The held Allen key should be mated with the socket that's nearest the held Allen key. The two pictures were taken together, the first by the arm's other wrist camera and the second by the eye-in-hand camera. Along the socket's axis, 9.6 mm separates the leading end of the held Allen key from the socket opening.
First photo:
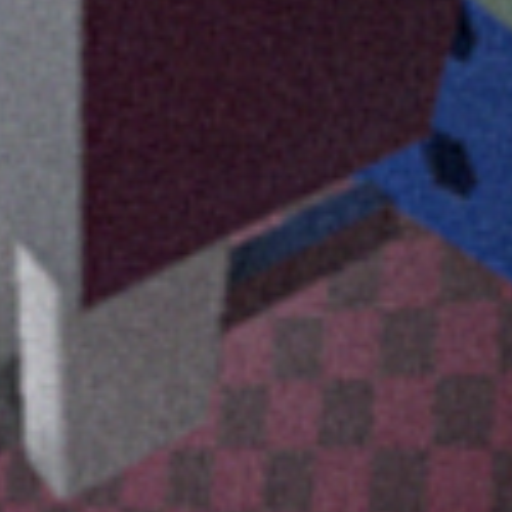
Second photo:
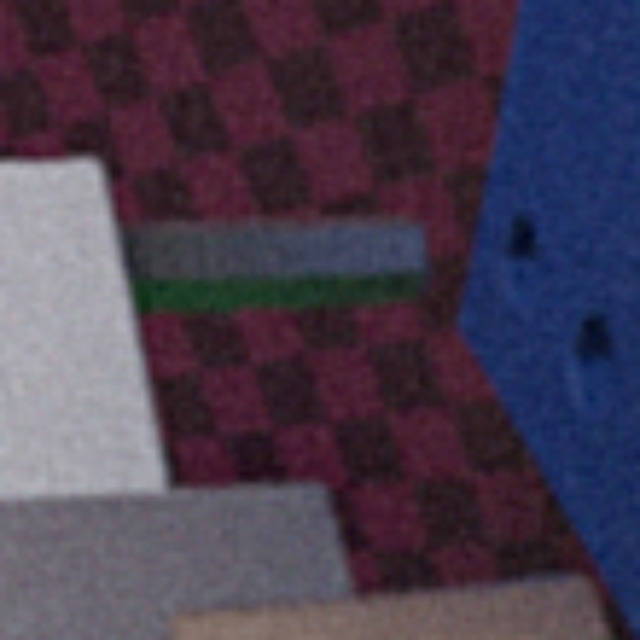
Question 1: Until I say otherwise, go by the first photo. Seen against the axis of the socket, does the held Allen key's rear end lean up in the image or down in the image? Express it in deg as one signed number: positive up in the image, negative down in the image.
+1
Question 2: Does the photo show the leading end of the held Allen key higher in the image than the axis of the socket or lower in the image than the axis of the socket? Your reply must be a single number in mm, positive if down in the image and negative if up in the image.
+0.6
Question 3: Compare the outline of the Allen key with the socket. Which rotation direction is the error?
Clockwise
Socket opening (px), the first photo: (448, 166)
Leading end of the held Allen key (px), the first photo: (380, 210)
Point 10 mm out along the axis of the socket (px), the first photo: (376, 205)
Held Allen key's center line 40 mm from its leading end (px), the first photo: (40, 388)
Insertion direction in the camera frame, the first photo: [0.84, -0.46, 0.29]
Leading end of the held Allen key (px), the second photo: (415, 258)
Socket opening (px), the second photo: (519, 259)
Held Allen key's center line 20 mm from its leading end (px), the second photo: (191, 265)
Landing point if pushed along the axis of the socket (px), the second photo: (516, 255)
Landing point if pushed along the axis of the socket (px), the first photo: (449, 172)
